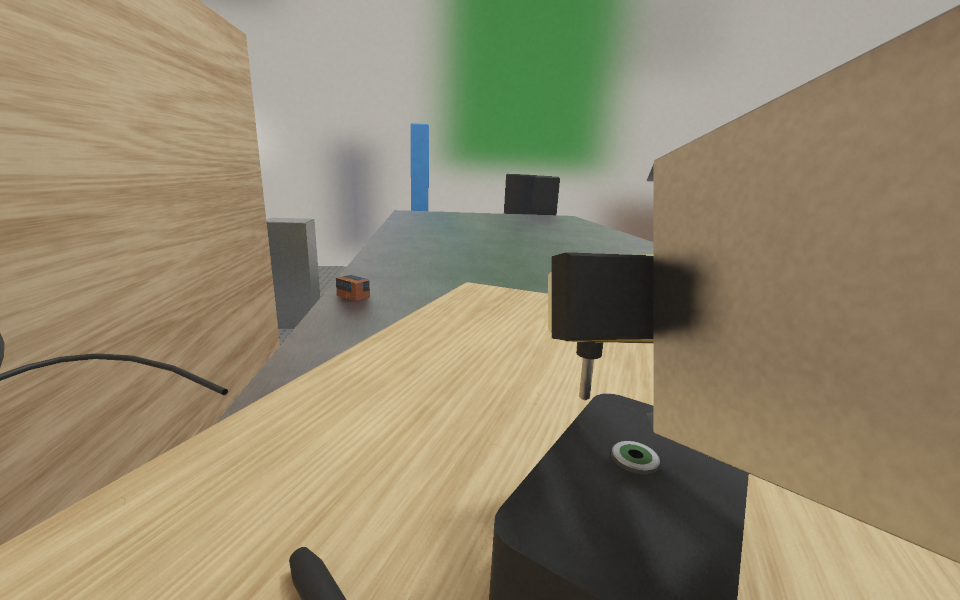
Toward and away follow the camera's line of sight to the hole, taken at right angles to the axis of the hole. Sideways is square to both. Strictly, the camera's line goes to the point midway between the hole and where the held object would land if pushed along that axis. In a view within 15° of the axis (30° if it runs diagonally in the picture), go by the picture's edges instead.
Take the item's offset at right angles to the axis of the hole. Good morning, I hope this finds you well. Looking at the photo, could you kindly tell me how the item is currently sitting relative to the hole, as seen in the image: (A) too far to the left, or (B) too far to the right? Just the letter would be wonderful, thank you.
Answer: A
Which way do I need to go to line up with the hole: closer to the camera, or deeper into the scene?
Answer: Closer to the camera.
